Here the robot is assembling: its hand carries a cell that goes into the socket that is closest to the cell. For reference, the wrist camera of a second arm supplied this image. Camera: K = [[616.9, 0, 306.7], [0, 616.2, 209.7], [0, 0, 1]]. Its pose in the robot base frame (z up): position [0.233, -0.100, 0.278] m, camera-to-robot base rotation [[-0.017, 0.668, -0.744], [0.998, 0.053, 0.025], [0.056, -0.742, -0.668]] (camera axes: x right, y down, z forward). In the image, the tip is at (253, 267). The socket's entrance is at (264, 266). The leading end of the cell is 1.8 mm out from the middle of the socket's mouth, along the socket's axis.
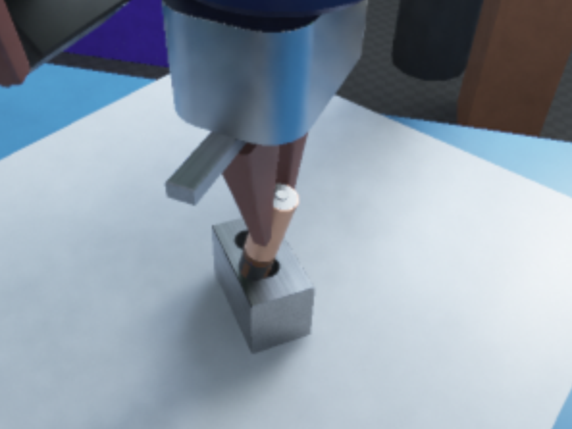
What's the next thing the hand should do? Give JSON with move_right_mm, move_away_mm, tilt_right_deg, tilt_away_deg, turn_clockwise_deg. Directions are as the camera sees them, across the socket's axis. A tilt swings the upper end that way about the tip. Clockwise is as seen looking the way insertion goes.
{"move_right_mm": 4.5, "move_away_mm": 2.3, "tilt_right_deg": -12, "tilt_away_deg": 9, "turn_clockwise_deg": 0}

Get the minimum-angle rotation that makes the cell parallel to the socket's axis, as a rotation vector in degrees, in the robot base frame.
[13, -8, 0]

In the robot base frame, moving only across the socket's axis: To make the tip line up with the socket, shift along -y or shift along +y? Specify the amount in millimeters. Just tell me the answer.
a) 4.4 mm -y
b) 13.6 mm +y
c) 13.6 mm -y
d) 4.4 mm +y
d

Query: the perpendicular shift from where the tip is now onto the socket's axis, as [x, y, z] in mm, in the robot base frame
[-2.6, 4.4, 0.0]
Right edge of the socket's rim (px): (280, 266)
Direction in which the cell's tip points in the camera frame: [-0.28, 0.62, 0.74]
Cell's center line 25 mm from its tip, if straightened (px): (253, 227)
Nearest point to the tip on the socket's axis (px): (264, 263)
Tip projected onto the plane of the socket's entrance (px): (253, 270)
